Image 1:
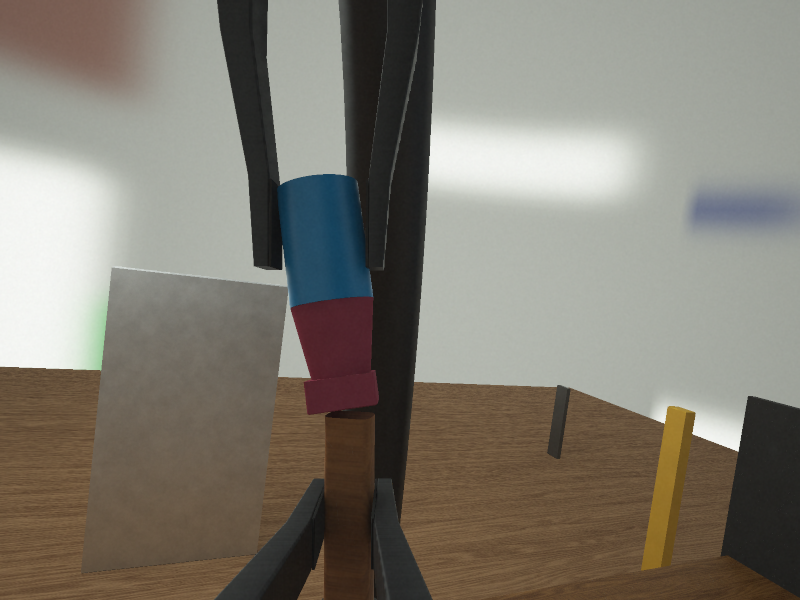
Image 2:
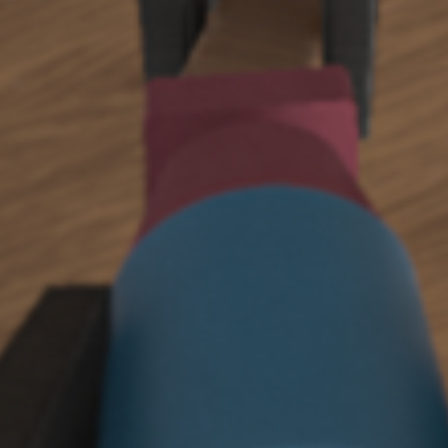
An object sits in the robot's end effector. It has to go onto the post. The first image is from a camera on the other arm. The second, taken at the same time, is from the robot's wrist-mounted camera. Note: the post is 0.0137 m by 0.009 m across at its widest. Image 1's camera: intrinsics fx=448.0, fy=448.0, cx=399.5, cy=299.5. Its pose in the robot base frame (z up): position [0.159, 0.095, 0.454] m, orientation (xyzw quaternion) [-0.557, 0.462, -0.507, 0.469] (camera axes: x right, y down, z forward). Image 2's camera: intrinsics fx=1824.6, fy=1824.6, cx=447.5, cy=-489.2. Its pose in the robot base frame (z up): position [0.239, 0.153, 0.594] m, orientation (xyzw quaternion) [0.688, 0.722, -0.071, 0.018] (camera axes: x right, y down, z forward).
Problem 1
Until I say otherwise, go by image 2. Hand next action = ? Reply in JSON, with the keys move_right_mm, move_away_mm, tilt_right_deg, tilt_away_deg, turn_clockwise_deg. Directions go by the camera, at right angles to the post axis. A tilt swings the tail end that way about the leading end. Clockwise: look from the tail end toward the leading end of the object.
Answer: {"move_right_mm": -1.8, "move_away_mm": -0.3, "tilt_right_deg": -10, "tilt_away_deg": -2, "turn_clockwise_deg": 14}

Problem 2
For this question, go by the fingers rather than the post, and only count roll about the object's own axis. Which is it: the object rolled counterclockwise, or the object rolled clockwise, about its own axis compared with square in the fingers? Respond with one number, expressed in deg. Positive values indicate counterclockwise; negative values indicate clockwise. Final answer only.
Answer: 0
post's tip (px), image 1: [350, 414]
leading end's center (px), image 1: [345, 406]
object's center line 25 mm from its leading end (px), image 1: [334, 322]
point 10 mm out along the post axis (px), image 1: [350, 380]
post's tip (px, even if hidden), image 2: [235, 129]
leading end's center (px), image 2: [248, 145]
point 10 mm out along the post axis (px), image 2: [222, 163]
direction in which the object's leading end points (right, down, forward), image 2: [-0.15, -0.07, 0.99]
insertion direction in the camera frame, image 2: [0.00, 0.02, 1.00]
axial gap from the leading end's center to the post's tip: 2.1 mm
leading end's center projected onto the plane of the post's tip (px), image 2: [251, 138]
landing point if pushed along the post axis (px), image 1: [345, 414]

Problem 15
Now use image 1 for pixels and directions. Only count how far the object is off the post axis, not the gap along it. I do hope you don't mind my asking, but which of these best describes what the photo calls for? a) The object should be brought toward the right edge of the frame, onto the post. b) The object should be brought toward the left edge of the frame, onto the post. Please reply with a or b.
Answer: a

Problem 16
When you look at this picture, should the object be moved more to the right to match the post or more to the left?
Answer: right
